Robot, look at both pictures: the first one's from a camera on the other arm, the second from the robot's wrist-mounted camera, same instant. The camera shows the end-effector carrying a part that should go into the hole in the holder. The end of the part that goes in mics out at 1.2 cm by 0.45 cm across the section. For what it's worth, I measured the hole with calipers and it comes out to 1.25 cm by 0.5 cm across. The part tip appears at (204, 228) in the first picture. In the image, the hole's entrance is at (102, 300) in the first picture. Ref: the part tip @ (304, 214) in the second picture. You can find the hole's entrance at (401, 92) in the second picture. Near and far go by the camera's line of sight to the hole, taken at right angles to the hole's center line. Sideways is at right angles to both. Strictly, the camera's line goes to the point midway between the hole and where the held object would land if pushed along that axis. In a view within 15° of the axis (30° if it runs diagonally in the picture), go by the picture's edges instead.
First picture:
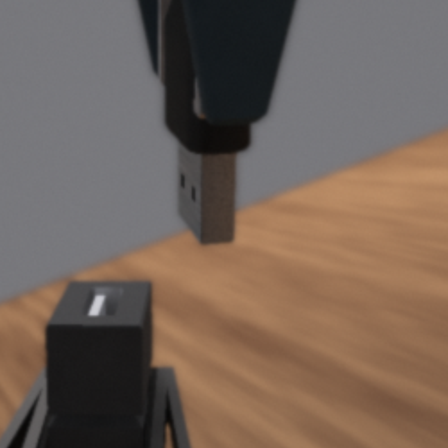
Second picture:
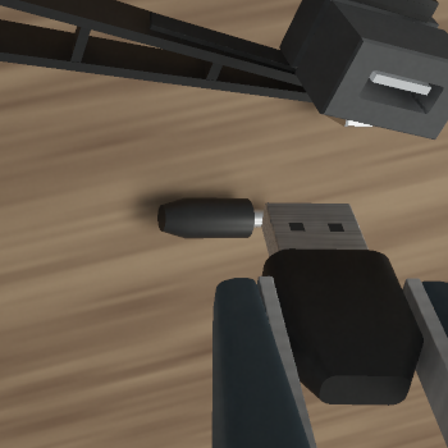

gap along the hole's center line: 14.7 mm
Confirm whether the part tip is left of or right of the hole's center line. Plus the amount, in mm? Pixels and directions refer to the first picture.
14.1 mm right
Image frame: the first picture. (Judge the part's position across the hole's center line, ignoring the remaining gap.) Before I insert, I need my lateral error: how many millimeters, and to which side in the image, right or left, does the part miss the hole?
14.1 mm, right
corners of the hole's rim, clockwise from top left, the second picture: (373, 69), (445, 87), (427, 114), (357, 97)
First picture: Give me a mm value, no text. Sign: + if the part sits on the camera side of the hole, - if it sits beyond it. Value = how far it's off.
15.1
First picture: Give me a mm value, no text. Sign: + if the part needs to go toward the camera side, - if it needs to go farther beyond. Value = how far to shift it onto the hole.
-15.1
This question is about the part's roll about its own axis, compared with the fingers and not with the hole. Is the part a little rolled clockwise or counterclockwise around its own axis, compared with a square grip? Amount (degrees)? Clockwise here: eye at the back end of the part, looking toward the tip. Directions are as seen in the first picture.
0°
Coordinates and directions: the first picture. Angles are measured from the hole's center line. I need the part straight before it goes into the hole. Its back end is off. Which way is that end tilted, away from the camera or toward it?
Toward the camera.
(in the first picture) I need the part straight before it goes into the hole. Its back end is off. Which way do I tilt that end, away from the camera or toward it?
Away from the camera.
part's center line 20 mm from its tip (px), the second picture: (338, 314)
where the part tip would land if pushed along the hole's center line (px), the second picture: (275, 155)
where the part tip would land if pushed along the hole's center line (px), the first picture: (204, 336)
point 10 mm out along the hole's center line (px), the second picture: (430, 128)
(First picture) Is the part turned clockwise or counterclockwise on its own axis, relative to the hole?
counterclockwise
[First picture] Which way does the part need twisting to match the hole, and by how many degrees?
Clockwise, 17°
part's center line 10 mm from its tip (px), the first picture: (205, 153)
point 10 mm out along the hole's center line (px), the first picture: (101, 235)
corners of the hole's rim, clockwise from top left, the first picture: (91, 287), (123, 287), (114, 315), (79, 315)
